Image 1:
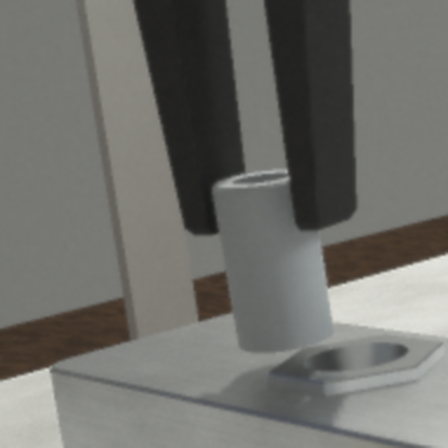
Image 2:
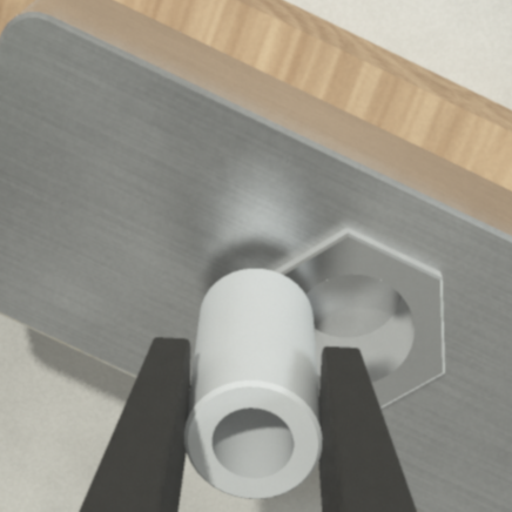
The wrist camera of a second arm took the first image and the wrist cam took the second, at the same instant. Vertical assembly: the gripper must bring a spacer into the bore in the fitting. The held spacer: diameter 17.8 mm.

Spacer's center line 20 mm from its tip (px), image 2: [254, 393]
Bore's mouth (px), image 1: [356, 356]
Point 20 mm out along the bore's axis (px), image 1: [342, 251]
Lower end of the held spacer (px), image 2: [256, 320]
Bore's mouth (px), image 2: [352, 330]
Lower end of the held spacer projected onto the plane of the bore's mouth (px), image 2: [256, 310]
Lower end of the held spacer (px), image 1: [286, 338]
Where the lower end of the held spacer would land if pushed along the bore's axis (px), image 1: [288, 354]
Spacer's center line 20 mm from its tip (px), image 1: [270, 236]
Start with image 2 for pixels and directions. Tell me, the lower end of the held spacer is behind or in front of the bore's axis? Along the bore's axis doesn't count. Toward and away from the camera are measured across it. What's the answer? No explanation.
In front
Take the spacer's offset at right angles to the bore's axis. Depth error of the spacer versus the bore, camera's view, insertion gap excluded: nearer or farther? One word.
nearer
